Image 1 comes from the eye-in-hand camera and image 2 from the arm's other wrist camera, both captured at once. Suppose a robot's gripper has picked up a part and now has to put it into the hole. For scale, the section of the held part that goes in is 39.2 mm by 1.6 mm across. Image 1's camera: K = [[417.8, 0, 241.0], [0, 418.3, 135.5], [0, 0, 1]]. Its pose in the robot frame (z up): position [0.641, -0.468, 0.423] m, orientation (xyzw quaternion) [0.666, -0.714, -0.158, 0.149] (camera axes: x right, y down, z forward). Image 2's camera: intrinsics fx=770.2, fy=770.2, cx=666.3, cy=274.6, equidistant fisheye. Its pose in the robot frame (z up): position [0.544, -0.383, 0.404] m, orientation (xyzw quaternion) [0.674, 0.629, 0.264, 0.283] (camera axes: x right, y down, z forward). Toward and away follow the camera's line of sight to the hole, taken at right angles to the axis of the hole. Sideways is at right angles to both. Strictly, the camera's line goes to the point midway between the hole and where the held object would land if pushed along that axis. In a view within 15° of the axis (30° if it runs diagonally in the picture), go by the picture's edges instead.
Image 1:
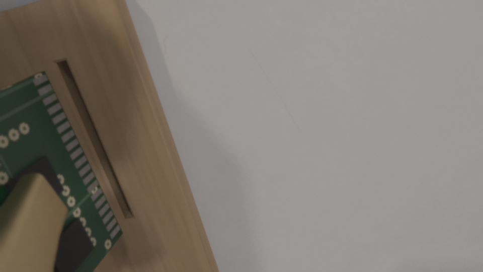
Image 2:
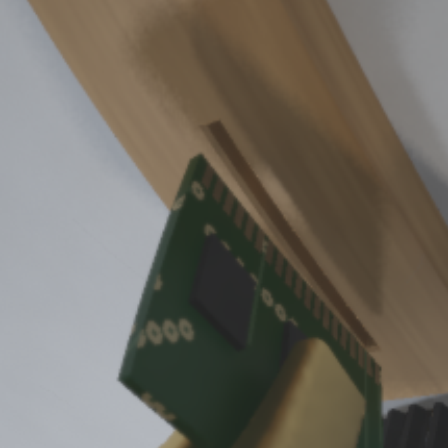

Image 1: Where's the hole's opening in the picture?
(97, 147)
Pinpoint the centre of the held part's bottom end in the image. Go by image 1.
(84, 158)
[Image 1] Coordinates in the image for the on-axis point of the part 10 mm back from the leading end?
(54, 184)
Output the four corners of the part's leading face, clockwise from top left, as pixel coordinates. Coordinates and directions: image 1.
(39, 72), (45, 70), (123, 232), (117, 232)
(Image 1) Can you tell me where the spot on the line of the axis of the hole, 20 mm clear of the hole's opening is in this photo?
(62, 198)
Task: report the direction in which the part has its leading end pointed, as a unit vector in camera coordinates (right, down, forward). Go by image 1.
[0.26, -0.45, 0.85]
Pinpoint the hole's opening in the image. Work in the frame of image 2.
(296, 249)
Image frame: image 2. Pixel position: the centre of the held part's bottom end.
(293, 274)
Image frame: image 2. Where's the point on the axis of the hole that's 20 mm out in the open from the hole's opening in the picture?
(241, 378)
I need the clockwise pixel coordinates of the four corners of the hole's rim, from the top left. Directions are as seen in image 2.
(204, 127), (217, 122), (377, 348), (364, 350)
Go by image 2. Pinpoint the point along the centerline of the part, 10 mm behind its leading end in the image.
(285, 333)
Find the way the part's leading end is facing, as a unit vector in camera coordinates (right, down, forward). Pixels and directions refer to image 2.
[-0.27, -0.66, 0.71]
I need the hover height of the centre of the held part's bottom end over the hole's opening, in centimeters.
0.5
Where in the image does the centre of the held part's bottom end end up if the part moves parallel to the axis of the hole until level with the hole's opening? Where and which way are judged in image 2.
(304, 248)
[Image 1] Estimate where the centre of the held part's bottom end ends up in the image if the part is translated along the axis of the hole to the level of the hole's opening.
(91, 149)
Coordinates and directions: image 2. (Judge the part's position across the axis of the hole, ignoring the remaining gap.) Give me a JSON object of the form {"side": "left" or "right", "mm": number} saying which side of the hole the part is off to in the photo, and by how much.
{"side": "right", "mm": 1}
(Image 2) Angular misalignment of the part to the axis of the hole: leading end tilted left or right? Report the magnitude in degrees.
11° left
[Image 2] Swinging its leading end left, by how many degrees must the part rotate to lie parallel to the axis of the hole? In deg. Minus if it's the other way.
-11
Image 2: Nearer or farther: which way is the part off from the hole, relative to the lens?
Nearer
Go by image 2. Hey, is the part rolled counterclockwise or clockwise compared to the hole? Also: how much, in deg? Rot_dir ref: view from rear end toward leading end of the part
3° counterclockwise
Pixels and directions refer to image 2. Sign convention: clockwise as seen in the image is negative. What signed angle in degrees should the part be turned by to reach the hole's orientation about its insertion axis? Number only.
-3
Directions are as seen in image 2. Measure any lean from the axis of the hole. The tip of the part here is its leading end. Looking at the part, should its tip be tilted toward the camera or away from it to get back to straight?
toward
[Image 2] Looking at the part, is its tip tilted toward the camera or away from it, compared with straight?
away
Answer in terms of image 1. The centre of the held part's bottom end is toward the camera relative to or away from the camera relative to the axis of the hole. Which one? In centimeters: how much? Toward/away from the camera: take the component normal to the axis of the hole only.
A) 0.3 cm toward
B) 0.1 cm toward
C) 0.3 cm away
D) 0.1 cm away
D
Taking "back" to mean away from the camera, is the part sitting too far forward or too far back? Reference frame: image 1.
too far back
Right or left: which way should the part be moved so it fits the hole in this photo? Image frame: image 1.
right
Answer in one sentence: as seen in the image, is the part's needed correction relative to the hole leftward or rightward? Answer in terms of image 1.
Its needed correction is rightward.
